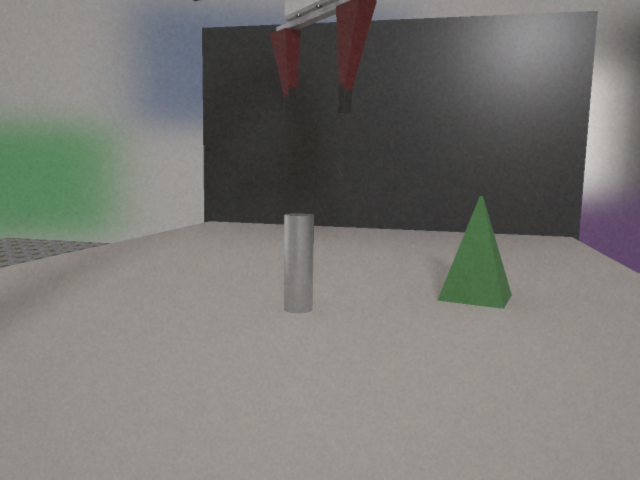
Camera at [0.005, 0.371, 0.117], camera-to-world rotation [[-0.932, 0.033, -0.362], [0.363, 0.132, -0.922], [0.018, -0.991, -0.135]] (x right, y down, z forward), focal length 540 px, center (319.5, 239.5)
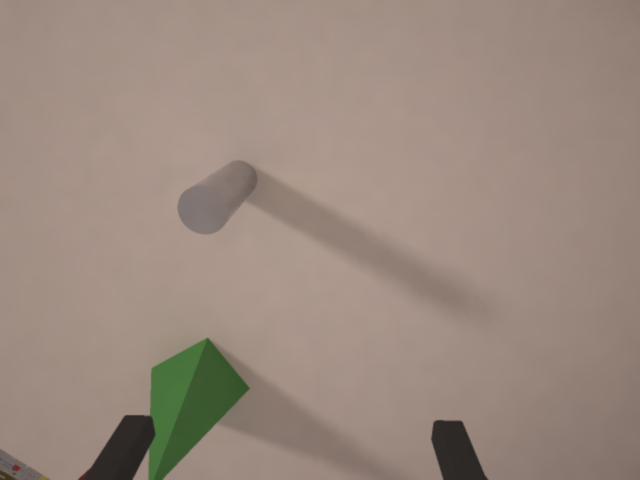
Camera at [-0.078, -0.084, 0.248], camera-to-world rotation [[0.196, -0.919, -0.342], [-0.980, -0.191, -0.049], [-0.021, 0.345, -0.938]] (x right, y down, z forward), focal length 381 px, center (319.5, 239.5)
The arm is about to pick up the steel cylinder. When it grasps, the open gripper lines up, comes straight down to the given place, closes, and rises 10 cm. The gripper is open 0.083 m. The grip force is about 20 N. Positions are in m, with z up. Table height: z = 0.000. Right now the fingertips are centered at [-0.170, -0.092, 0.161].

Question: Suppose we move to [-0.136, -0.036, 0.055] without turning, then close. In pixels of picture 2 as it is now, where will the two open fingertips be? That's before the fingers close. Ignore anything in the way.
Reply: [136, 196] and [295, 197]

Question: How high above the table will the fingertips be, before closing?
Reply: 0.055 m

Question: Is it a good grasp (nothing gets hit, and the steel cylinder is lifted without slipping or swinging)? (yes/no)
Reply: yes
